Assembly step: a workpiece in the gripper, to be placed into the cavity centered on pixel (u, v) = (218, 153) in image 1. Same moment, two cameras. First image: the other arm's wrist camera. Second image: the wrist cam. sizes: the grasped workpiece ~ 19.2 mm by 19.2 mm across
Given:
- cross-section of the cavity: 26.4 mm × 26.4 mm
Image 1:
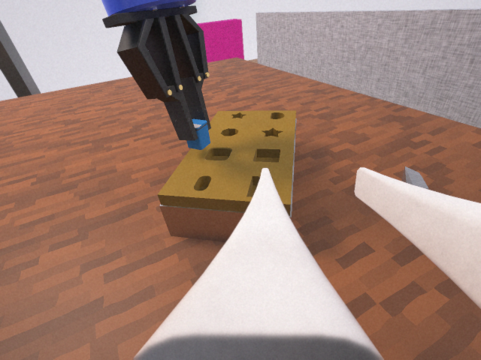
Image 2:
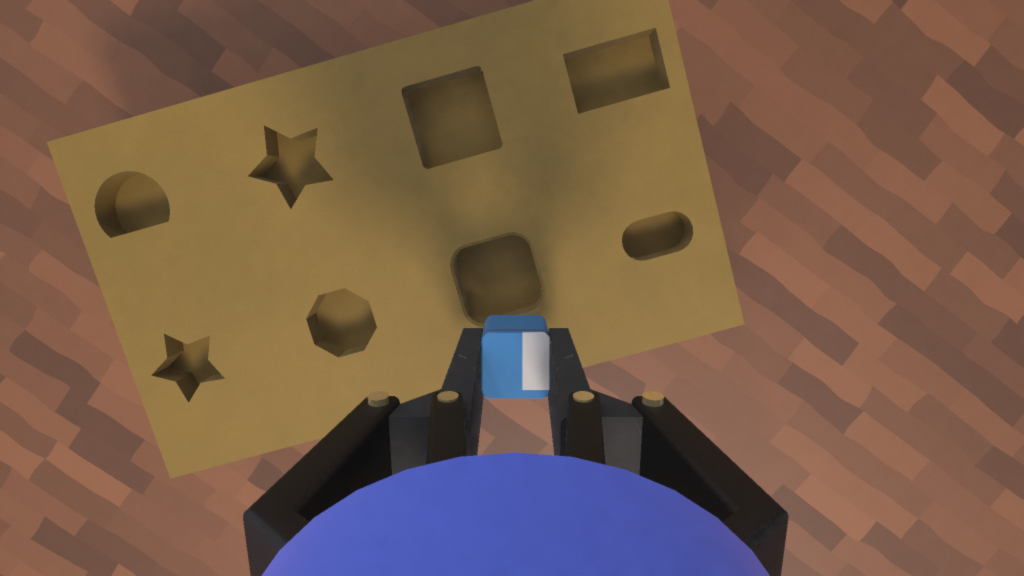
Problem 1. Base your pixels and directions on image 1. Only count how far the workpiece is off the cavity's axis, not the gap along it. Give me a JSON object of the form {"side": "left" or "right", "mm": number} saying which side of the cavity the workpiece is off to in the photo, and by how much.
{"side": "left", "mm": 19}
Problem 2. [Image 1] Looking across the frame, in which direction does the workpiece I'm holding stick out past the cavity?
To the left.
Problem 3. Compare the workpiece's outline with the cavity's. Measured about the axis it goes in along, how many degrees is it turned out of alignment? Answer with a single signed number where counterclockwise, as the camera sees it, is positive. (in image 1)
-15.5 degrees
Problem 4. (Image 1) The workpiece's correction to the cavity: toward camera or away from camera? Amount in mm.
Toward camera, 7 mm.
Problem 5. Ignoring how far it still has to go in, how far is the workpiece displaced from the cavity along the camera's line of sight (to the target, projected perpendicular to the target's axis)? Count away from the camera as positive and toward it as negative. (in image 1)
+7 mm
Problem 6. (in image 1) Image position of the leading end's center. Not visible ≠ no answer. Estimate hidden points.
(199, 145)
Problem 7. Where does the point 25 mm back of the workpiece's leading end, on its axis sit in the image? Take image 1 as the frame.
(195, 123)
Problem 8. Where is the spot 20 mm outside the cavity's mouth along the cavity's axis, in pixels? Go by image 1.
(215, 137)
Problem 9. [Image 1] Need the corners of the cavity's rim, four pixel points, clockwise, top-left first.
(210, 147), (232, 148), (226, 160), (203, 159)
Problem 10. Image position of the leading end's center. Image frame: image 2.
(515, 344)
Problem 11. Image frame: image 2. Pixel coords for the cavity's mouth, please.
(498, 279)
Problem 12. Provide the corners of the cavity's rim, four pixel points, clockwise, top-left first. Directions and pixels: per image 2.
(448, 252), (525, 230), (547, 307), (470, 328)
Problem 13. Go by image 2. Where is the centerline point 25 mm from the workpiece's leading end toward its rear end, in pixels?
(515, 365)
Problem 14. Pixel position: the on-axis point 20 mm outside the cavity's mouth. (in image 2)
(496, 288)
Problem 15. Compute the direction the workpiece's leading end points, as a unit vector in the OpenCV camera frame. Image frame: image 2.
[0.00, -0.13, 0.99]
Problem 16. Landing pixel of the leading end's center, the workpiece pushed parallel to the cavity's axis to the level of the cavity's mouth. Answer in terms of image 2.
(515, 337)
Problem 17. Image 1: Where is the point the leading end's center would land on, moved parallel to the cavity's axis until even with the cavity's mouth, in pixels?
(201, 153)
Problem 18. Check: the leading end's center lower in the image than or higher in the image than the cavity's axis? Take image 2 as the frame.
Lower
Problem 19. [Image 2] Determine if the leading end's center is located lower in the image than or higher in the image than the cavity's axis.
Lower
